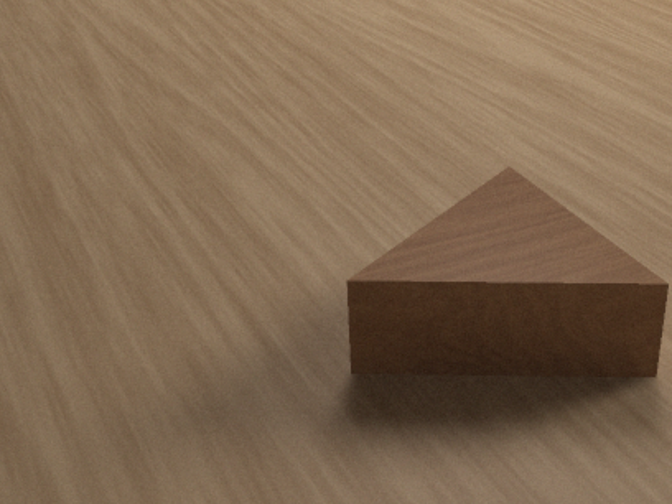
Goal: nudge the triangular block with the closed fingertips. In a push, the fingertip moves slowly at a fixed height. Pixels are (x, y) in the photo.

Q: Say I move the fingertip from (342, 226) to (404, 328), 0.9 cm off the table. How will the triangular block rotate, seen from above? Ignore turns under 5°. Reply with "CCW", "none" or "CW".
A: CCW
